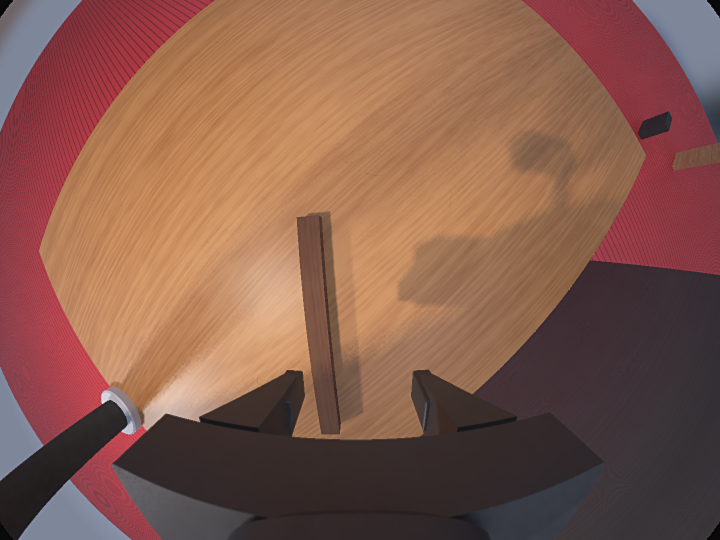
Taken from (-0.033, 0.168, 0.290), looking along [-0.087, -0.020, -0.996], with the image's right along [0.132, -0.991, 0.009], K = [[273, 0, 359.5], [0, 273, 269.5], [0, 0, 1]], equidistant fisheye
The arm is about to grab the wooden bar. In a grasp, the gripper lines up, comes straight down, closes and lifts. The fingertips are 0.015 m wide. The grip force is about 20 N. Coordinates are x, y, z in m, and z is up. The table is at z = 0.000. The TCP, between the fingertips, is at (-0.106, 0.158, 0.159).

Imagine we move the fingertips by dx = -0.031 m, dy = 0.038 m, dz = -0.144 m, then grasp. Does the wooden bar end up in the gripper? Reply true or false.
true

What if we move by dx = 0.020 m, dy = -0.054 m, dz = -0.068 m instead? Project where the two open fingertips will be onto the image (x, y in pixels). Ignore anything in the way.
(393, 326) and (464, 323)

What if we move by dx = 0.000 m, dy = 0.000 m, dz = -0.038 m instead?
(314, 356) and (401, 356)

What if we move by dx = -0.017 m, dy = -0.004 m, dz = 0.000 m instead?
(309, 410) and (411, 410)
